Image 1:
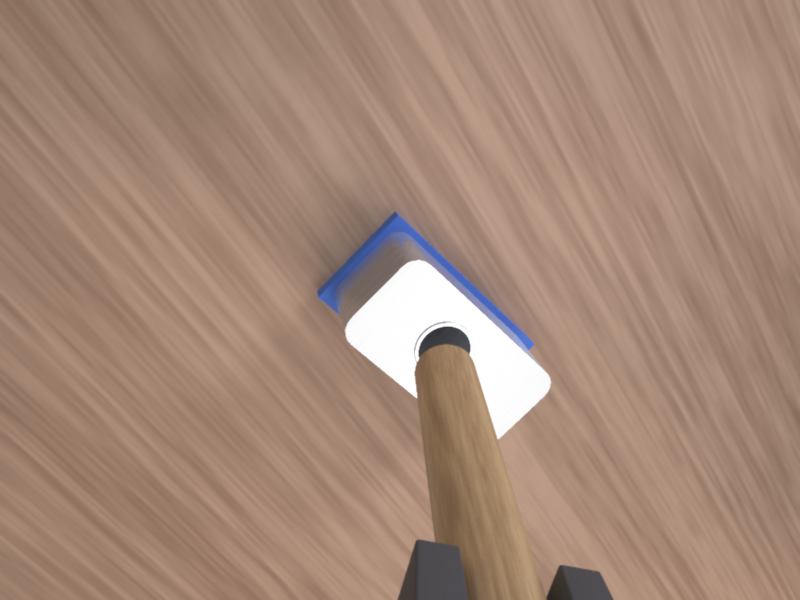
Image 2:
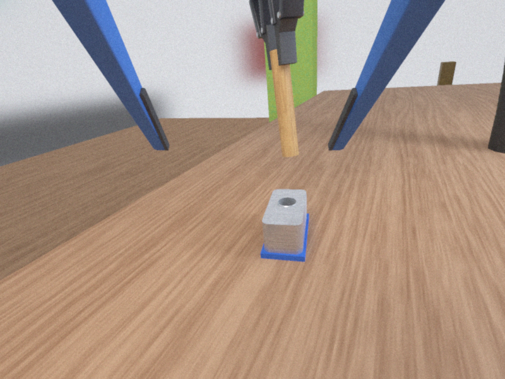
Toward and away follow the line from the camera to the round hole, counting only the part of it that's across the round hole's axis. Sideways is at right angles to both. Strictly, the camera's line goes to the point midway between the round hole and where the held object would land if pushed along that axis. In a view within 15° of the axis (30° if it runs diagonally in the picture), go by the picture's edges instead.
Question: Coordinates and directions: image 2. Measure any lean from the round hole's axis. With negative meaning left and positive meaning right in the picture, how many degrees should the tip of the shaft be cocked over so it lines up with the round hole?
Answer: -4°

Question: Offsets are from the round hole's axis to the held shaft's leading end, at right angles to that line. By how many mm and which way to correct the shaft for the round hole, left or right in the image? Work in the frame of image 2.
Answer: 5 mm left

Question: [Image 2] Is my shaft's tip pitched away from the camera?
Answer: No.

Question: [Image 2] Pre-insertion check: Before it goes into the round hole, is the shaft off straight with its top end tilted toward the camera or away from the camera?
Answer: Its top end is tilted 8° away from the camera.

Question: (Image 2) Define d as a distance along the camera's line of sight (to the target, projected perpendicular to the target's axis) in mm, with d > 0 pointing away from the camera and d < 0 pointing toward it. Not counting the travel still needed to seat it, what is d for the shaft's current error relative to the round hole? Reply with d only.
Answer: 19

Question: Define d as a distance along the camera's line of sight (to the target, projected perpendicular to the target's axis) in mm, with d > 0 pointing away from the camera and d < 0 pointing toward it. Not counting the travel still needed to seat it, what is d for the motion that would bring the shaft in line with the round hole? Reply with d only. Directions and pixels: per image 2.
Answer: -19

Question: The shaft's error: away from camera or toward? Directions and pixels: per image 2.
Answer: Away from the camera.
